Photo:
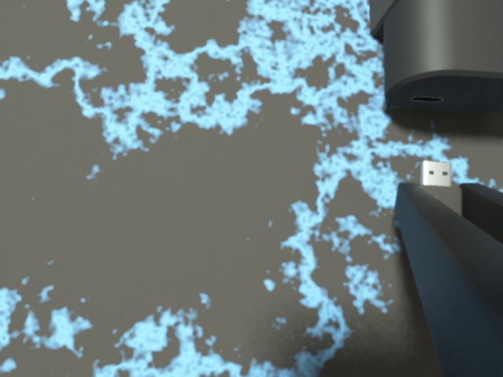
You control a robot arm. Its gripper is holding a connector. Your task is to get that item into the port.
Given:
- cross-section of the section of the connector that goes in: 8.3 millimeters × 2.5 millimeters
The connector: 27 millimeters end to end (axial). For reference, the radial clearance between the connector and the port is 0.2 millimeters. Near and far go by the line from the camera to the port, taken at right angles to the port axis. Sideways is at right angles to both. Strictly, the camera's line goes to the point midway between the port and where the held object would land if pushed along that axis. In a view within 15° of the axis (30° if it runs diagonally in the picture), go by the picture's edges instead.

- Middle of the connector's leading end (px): (436, 162)
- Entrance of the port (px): (427, 99)
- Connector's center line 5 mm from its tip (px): (435, 179)
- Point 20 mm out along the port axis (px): (429, 166)
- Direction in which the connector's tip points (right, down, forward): [0.07, -0.99, 0.13]
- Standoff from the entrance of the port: 1.97 cm
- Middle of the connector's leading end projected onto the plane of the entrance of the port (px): (433, 94)
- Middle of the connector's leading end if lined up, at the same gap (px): (429, 164)
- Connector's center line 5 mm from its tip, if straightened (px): (436, 179)

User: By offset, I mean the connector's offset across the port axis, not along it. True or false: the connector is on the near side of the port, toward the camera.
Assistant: True

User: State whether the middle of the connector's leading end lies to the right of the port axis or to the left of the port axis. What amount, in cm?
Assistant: Right, 0.17 cm

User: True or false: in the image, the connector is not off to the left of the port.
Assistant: True

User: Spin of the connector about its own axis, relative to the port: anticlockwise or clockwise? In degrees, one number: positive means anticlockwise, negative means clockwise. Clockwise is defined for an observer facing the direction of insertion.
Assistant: 5
